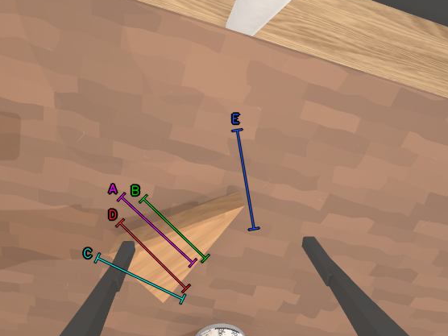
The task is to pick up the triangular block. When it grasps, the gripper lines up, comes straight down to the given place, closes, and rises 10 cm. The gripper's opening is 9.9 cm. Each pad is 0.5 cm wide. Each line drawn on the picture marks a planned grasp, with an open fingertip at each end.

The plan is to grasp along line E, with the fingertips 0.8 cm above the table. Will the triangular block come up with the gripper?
No.
